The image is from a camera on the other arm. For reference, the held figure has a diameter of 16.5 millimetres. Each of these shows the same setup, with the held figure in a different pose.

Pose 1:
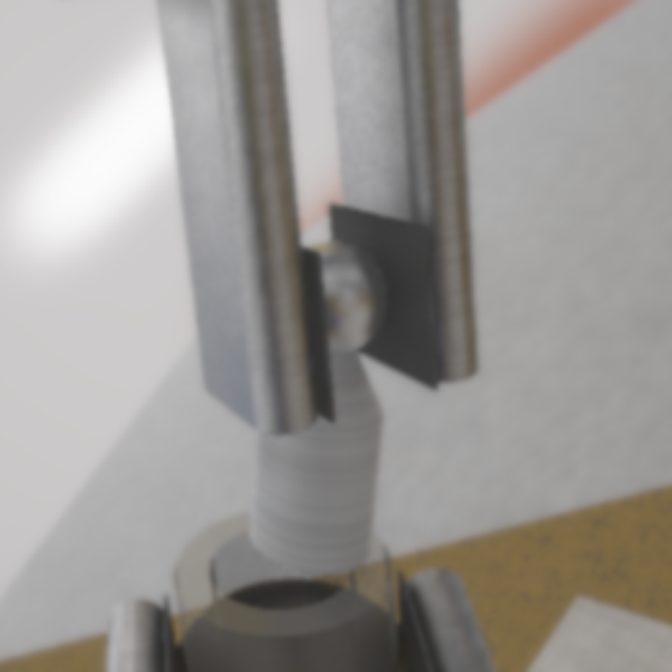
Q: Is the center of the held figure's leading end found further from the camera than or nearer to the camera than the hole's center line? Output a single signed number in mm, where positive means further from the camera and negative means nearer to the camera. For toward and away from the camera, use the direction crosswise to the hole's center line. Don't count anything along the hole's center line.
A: 2.2
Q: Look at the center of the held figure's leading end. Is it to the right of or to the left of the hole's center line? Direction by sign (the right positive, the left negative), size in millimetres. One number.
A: 4.2
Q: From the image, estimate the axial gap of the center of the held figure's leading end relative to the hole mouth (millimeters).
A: 1.6

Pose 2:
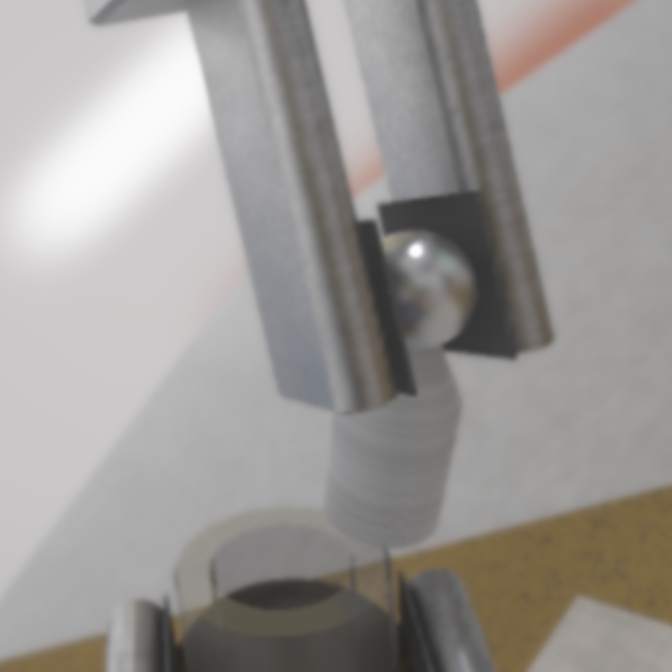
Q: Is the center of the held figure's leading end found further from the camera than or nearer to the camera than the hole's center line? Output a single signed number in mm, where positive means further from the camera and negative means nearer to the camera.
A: 7.4
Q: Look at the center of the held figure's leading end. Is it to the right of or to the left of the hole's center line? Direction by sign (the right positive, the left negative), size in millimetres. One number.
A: 14.2
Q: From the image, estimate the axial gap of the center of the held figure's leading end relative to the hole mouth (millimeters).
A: 3.5

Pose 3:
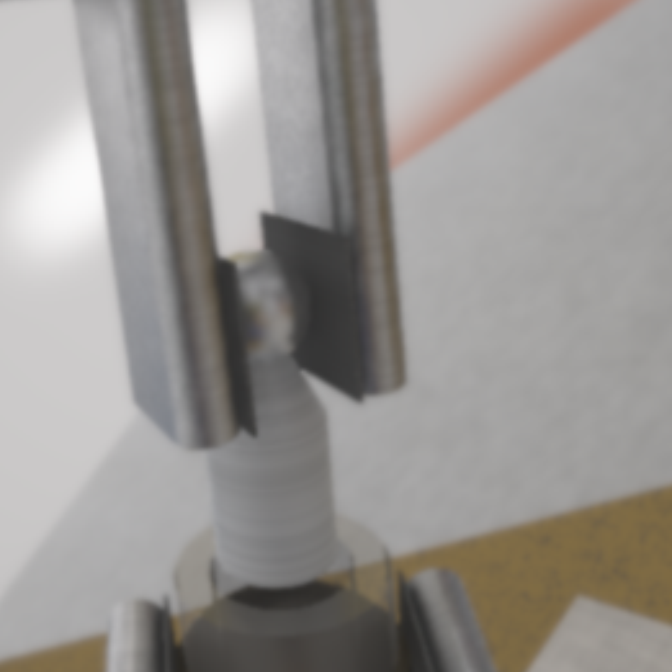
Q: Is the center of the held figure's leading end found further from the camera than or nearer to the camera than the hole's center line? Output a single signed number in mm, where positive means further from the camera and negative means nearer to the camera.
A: 0.0
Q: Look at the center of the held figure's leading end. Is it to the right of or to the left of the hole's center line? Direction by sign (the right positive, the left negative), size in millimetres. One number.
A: -0.3
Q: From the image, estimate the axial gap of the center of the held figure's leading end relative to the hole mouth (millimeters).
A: 1.8

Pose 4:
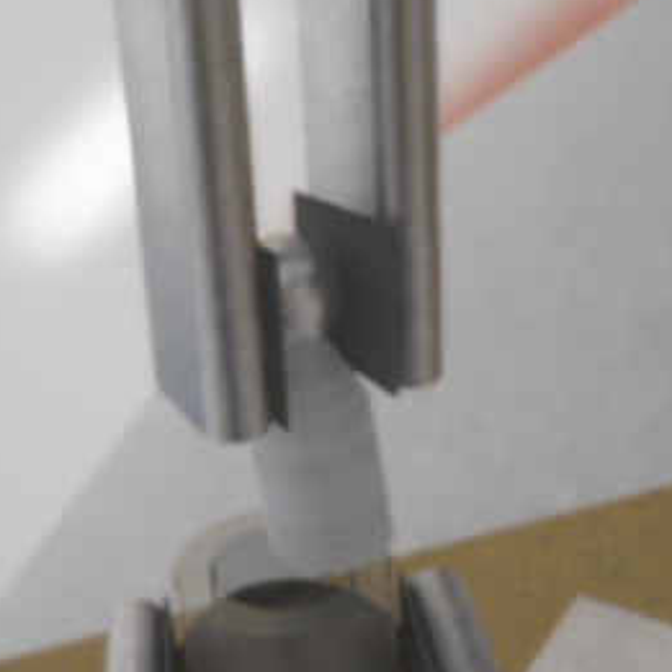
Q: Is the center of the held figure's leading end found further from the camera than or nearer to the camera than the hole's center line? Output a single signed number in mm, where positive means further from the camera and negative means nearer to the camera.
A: -1.2
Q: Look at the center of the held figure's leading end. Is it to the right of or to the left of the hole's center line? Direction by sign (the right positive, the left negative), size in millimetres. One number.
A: 7.2
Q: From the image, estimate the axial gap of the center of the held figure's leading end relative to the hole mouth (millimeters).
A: 4.4

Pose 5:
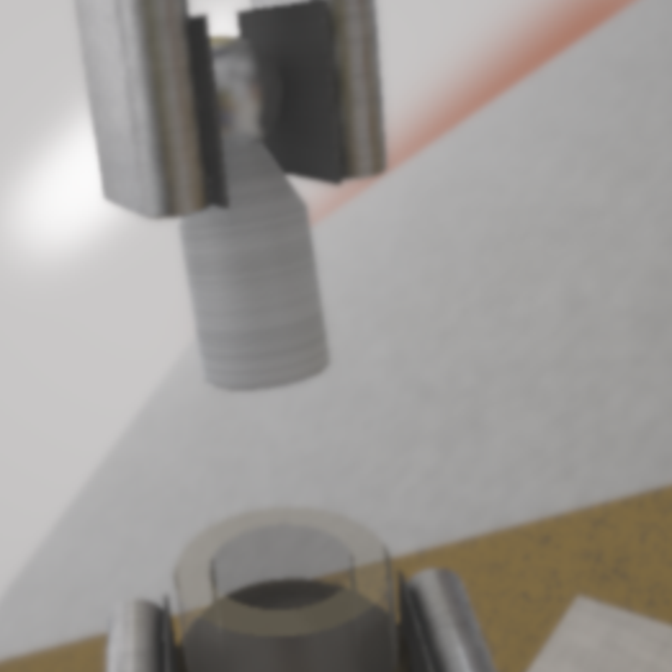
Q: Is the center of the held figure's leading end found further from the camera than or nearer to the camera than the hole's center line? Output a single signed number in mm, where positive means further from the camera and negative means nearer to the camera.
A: -1.8
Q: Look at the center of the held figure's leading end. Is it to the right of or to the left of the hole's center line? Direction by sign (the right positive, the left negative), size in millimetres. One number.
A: 0.9
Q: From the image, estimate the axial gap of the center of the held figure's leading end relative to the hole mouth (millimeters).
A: 29.0

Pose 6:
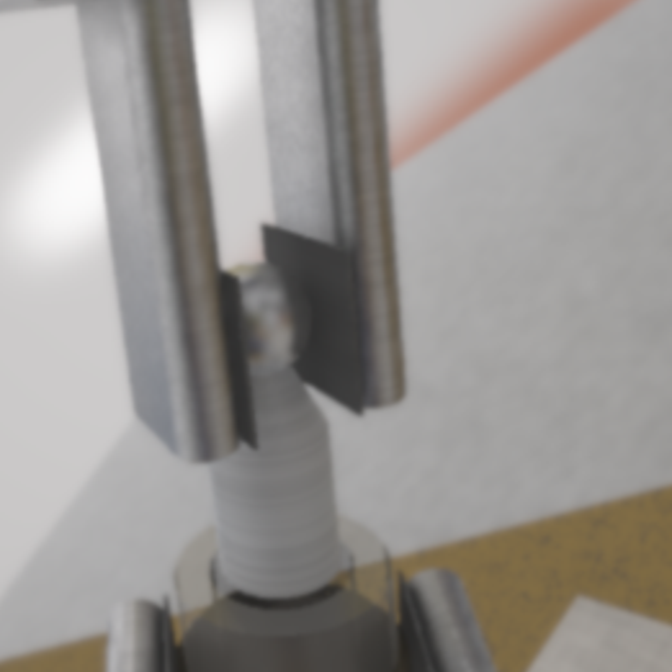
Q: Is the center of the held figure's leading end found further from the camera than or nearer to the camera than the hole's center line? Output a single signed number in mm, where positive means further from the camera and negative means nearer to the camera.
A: 0.0
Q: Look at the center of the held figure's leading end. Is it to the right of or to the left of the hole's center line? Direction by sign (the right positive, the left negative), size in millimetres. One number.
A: 0.0
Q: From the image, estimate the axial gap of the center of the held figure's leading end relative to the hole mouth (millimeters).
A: 0.2

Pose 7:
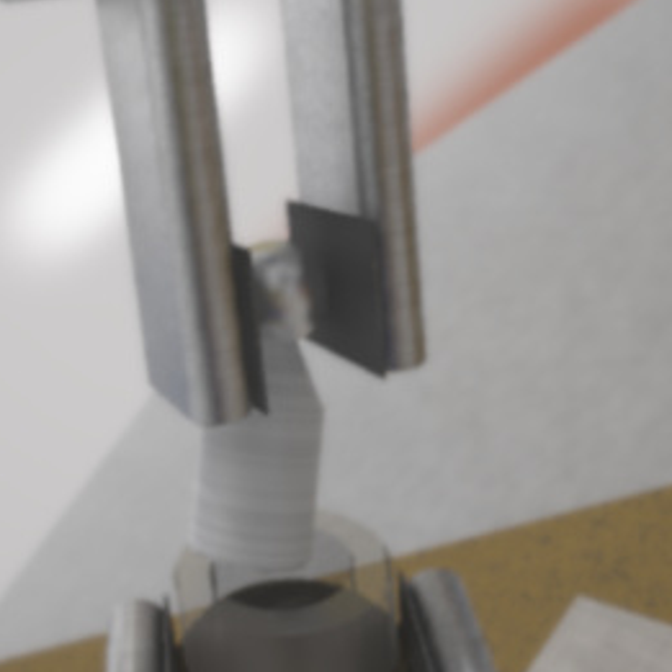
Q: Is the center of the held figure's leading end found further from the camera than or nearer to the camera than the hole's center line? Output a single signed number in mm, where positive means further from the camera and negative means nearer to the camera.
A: -1.5
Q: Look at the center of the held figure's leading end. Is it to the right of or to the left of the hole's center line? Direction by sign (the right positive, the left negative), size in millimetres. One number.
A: -4.1
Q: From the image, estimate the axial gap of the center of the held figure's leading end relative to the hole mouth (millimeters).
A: 3.0

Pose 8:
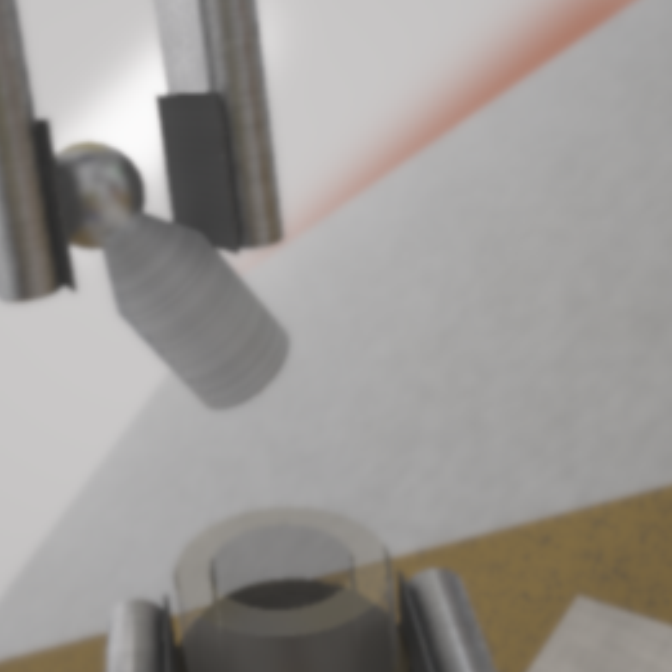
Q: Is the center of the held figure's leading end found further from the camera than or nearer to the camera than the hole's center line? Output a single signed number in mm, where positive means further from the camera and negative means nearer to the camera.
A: 15.1
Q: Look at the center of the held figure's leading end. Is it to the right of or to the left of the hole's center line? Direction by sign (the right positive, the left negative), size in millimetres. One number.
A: -1.9
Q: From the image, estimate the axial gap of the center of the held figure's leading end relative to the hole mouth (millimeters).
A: 22.9
